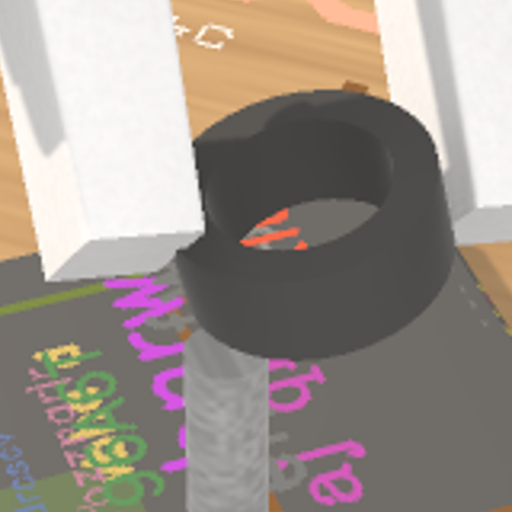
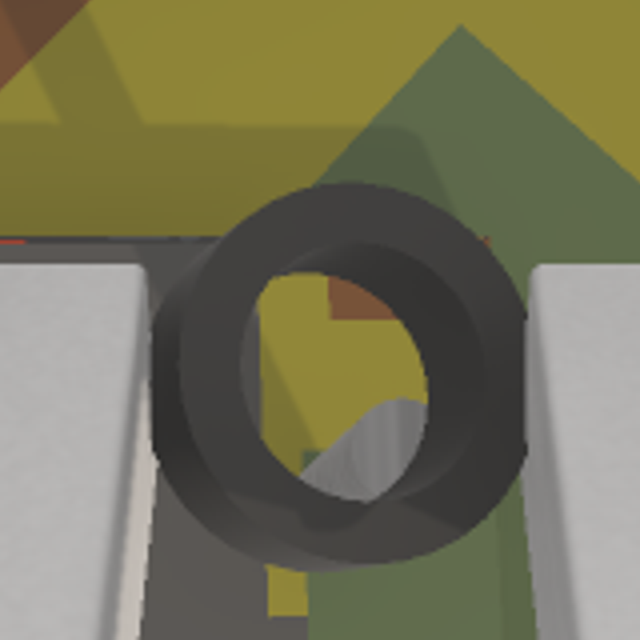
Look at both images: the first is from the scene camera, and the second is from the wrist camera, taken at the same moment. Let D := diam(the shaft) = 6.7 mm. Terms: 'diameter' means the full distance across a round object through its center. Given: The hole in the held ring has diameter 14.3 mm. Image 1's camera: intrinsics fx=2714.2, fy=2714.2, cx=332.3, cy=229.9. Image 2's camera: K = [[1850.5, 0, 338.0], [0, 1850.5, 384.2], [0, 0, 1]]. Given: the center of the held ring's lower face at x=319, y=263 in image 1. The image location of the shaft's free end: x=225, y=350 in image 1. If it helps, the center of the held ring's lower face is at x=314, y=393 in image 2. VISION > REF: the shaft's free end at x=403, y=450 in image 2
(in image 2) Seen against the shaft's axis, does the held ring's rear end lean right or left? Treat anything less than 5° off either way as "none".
Right
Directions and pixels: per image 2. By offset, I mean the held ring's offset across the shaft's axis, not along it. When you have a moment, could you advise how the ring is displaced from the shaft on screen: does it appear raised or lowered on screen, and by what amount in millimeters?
Raised, 2.0 mm
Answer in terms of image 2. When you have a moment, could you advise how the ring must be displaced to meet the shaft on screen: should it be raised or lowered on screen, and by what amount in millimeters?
Lowered, 2.0 mm
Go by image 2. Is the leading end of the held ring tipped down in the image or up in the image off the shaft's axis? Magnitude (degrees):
1° up
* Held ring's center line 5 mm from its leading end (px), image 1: x=307, y=216
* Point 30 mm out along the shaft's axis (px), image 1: x=220, y=40
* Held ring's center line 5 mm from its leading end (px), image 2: x=344, y=380
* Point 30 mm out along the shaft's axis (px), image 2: x=521, y=365
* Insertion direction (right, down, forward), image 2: [-0.15, 0.17, 0.97]
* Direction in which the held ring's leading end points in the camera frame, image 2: [-0.34, 0.15, 0.93]
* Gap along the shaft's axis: 8.8 mm
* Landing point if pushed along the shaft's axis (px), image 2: x=295, y=416
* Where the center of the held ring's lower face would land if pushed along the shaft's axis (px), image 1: x=318, y=348
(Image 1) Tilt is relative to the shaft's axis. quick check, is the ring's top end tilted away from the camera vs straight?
no
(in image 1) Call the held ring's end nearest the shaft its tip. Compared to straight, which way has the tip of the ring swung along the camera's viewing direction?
Away from the camera
